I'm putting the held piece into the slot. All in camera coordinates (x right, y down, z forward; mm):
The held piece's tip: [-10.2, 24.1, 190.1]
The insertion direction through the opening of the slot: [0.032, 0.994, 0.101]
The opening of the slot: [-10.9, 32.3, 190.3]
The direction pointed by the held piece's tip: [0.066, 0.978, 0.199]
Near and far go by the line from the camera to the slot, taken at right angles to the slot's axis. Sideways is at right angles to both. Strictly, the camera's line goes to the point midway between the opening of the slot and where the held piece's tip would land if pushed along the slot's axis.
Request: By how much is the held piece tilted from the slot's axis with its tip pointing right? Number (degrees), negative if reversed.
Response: 2
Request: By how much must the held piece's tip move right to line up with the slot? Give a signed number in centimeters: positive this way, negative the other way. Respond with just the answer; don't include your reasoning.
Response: -0.09
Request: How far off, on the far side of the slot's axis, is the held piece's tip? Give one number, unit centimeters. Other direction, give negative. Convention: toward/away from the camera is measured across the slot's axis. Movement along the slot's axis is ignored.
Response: 0.06
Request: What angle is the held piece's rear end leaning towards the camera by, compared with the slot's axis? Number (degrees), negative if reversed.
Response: 6
